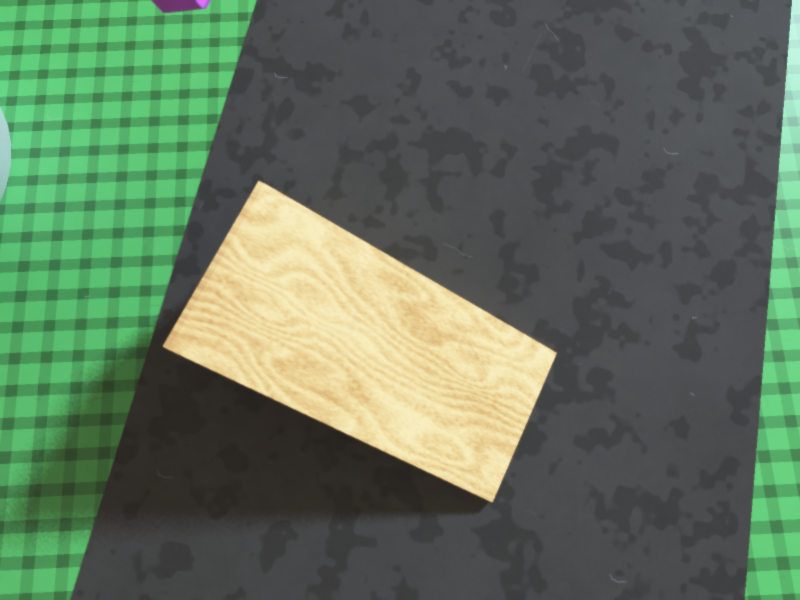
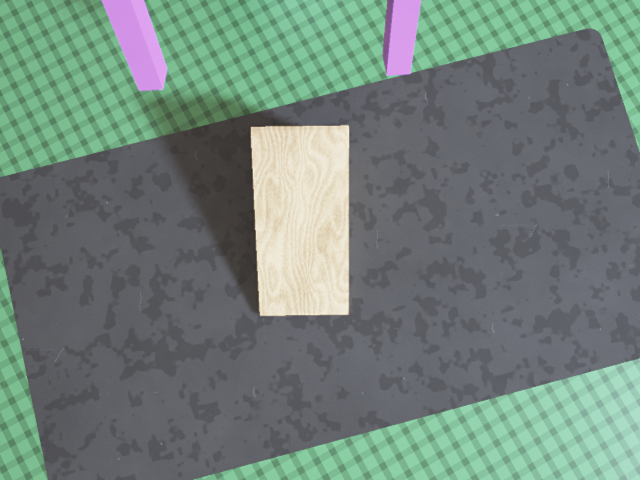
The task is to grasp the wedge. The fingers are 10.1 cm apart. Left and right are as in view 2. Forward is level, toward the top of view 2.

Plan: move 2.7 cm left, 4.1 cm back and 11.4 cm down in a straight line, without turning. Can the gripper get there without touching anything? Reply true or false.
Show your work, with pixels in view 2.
Path of the gripper's tip: (275, 74) to (251, 202)
Height above the table: 8.8 cm to -2.6 cm
After 6.1 cm, a finger hits the wedge at (348, 125).
Answer: false
